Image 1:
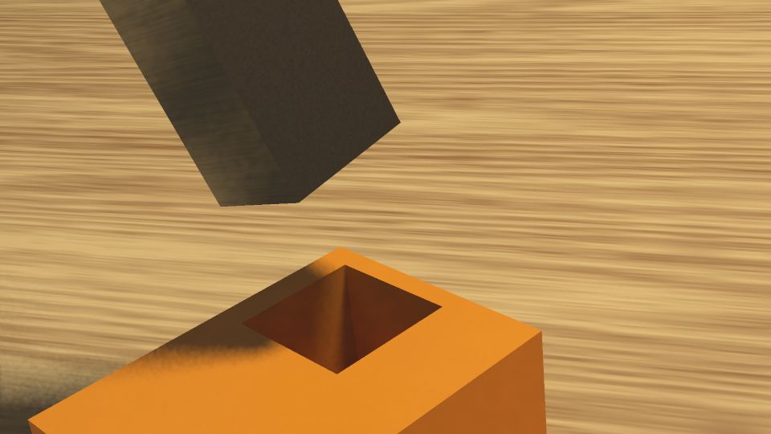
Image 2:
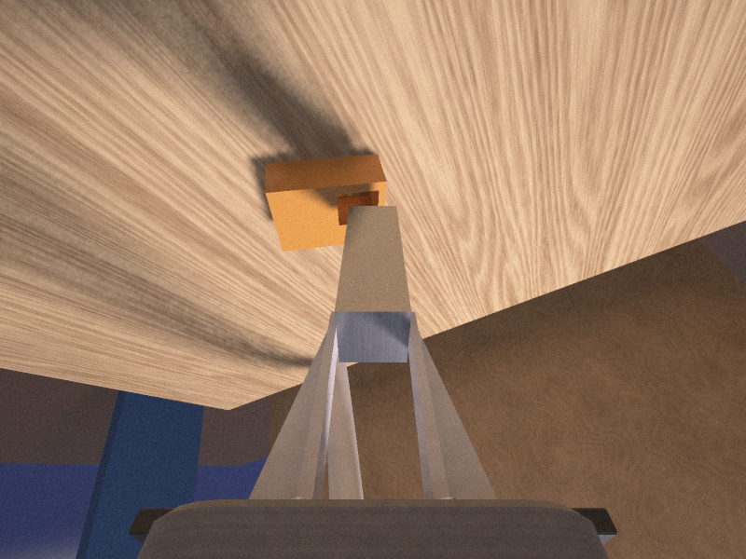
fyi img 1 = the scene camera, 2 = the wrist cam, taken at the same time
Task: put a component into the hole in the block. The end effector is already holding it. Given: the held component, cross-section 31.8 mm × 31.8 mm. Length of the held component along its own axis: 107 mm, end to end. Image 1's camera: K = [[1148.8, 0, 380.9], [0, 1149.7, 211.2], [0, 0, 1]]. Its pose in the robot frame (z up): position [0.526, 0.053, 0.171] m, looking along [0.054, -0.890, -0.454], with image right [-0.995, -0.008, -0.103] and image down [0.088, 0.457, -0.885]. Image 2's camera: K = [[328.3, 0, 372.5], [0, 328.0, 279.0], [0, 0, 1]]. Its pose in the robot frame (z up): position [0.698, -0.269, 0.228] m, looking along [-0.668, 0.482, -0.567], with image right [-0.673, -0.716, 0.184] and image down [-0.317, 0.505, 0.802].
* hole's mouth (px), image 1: (341, 315)
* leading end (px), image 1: (308, 165)
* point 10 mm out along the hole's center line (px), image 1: (335, 276)
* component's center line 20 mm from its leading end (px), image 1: (265, 86)
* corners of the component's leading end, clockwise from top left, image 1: (220, 206), (317, 133), (400, 122), (298, 203)
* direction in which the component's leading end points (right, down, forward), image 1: [0.45, 0.84, 0.32]
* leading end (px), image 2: (373, 227)
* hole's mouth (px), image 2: (358, 208)
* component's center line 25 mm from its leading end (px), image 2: (373, 244)
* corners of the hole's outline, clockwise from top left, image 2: (336, 194), (379, 190), (377, 221), (338, 225)
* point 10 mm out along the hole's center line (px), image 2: (360, 217)
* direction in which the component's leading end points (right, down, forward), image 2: [0.00, -0.59, 0.81]
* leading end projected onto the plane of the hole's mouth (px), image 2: (365, 197)
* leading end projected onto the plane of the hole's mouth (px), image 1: (327, 289)
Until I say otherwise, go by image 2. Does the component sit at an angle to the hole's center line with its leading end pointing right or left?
right
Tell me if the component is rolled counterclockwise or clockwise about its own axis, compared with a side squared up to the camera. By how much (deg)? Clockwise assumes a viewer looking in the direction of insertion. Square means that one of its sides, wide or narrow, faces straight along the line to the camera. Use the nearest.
0.0 deg
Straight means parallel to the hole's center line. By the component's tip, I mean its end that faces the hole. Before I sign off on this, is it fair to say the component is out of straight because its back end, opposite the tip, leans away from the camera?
No
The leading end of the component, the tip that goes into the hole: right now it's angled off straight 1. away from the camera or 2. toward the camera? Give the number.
1
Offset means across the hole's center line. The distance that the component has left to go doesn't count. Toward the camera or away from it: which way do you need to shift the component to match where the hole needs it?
Away
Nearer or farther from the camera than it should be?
nearer
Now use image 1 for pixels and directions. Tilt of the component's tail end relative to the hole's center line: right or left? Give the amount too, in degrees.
19.9 deg left
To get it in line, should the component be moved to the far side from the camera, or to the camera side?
To the camera side, 12.0 mm.
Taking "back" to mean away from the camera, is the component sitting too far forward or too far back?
too far back
